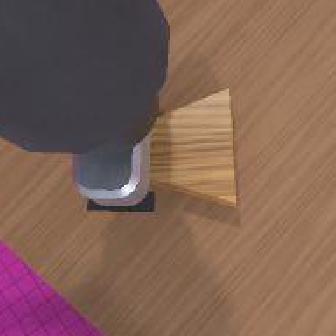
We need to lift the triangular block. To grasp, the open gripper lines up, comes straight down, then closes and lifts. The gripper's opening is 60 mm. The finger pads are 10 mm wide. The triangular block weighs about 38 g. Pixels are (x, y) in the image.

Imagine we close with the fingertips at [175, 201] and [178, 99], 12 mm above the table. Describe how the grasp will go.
It's held firmly, and lifts cleanly.
